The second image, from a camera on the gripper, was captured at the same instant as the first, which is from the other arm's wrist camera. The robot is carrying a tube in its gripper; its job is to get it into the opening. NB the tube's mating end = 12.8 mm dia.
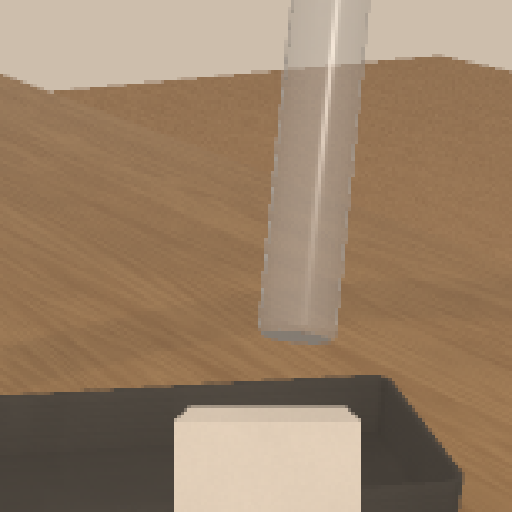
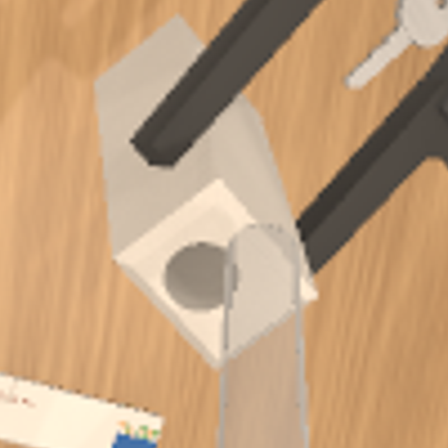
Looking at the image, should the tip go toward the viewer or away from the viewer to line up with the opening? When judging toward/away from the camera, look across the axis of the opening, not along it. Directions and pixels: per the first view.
Away

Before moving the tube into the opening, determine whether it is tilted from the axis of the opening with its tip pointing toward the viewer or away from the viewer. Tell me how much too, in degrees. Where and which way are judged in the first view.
4° toward

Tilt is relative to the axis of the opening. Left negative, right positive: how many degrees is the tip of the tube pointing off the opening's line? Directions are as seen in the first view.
-6°

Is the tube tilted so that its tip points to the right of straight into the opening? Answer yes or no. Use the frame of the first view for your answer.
no
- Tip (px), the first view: (296, 337)
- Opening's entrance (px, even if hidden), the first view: (285, 408)
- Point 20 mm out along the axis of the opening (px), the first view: (285, 292)
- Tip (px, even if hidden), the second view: (262, 255)
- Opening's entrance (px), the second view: (201, 277)
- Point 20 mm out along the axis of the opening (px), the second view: (212, 330)
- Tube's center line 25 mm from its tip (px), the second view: (262, 319)
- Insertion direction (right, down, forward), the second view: [-0.12, -0.59, 0.80]
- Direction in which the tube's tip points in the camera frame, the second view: [-0.01, -0.56, 0.83]
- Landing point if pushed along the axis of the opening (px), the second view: (254, 227)
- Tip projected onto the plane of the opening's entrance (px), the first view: (296, 406)

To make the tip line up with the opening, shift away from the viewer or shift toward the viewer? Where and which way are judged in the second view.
Away
